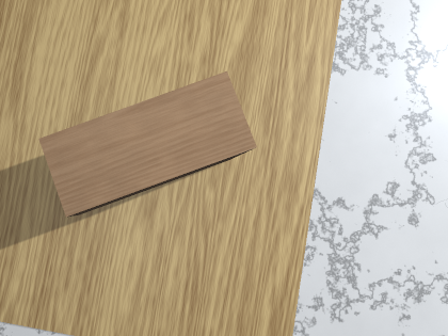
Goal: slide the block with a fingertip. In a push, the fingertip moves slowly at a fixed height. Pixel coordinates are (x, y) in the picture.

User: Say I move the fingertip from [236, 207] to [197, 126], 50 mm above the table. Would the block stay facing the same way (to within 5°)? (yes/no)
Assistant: no
